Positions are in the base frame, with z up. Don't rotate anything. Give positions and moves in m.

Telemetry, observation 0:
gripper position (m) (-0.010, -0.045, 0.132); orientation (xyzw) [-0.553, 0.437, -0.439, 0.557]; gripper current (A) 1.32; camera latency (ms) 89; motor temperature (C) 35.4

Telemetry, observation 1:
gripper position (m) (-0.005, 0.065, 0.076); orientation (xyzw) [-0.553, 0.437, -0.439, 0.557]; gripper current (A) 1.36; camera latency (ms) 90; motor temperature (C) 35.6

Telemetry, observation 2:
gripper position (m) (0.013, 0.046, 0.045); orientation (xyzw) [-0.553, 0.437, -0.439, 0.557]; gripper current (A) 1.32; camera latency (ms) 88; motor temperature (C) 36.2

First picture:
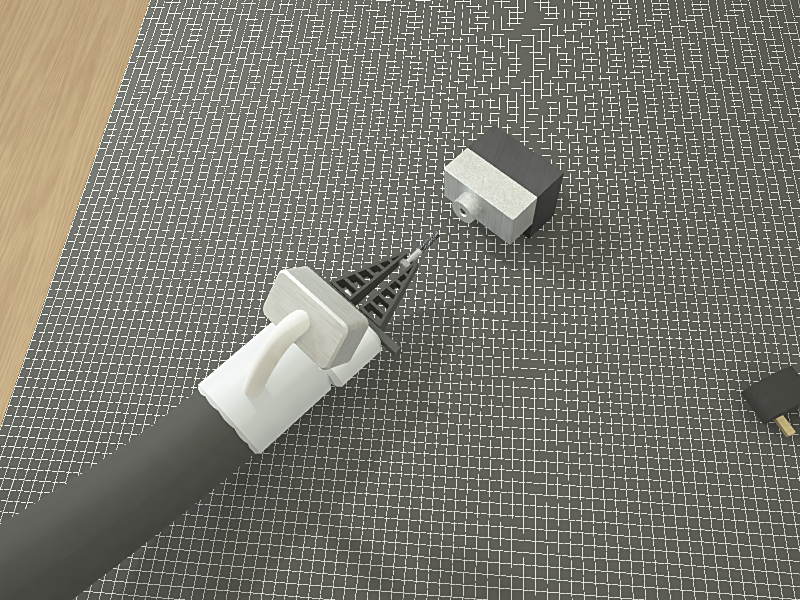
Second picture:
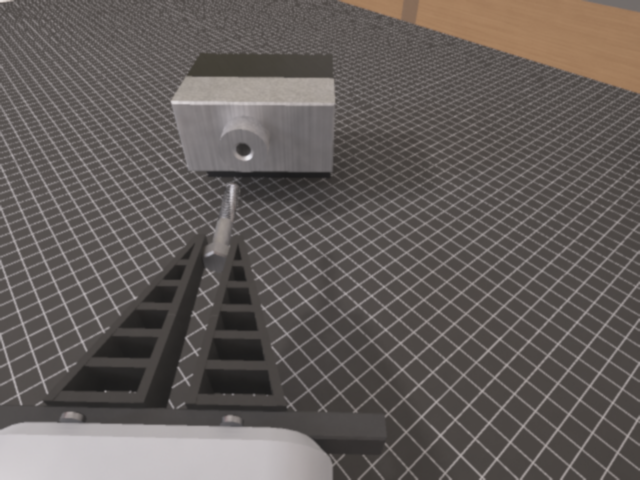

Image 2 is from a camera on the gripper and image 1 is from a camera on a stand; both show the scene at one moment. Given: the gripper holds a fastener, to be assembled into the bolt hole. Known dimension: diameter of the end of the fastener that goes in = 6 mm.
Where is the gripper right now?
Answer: (0.013, 0.046, 0.045)

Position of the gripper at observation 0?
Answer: (-0.010, -0.045, 0.132)
